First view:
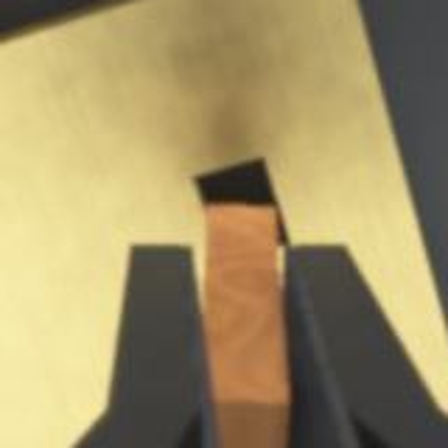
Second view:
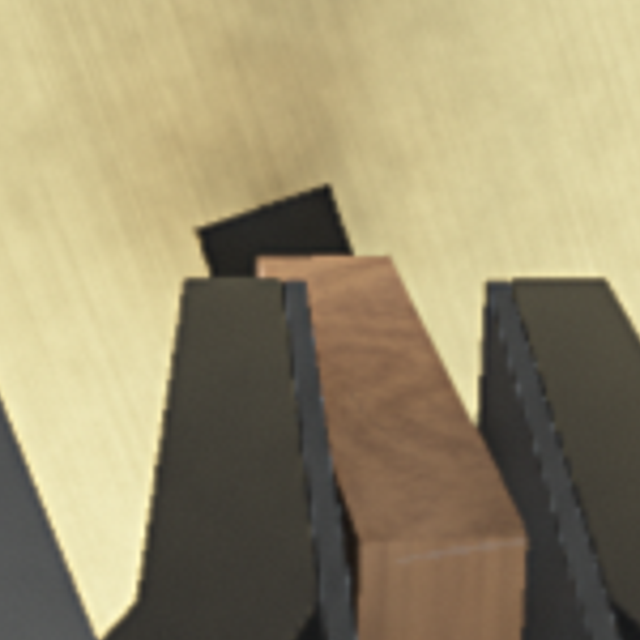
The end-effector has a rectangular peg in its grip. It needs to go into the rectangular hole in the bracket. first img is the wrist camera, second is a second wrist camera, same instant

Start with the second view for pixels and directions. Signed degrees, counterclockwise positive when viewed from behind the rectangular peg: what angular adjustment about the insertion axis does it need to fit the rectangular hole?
+19
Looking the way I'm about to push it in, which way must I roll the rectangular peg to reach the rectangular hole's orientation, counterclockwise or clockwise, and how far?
Counterclockwise, 19°.
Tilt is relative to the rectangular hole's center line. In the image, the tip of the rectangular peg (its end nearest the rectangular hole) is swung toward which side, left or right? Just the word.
left
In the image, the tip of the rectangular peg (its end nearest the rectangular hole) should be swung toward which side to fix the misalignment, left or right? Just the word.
right
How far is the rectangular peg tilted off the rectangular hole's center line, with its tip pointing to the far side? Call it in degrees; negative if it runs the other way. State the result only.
0
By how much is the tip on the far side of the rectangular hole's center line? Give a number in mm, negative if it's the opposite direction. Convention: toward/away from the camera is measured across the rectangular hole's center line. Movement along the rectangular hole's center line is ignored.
0
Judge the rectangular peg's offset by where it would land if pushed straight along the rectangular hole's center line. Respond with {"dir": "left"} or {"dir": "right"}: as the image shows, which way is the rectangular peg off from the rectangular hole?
{"dir": "right"}
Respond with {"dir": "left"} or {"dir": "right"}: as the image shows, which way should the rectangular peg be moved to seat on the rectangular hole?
{"dir": "left"}
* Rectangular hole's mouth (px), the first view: [242, 210]
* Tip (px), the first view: [238, 249]
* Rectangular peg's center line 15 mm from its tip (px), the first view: [240, 335]
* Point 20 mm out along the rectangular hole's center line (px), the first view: [252, 316]
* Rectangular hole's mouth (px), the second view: [292, 293]
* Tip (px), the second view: [322, 345]
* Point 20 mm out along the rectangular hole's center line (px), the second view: [338, 457]
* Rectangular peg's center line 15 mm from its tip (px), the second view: [372, 474]
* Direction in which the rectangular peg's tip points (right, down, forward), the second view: [-0.08, -0.33, 0.94]
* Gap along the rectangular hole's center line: 8 mm
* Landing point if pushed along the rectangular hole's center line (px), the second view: [305, 288]
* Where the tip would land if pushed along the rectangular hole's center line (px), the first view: [235, 212]
